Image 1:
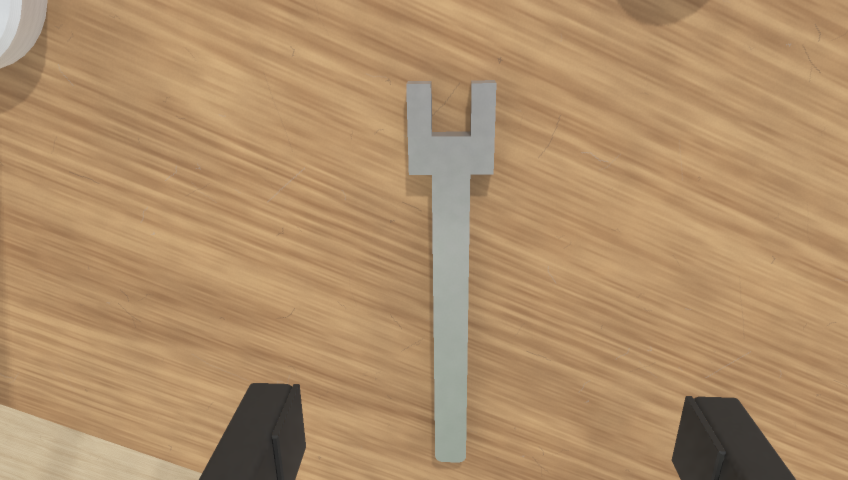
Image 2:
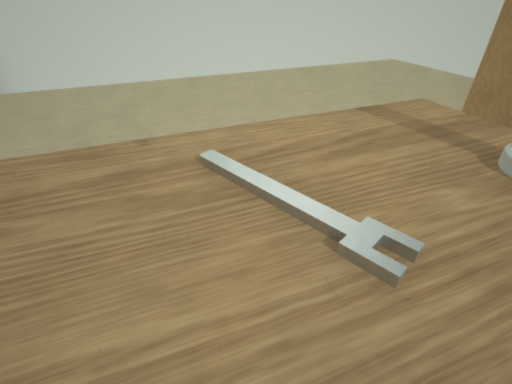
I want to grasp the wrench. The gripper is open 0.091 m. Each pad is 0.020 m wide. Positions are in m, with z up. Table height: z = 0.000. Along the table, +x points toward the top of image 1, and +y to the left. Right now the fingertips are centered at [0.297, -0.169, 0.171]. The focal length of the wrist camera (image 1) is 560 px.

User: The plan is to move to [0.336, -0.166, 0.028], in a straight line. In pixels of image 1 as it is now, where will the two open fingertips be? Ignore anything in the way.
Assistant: [368, 134] and [569, 136]

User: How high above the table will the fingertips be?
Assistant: 0.028 m

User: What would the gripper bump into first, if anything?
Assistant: Nothing
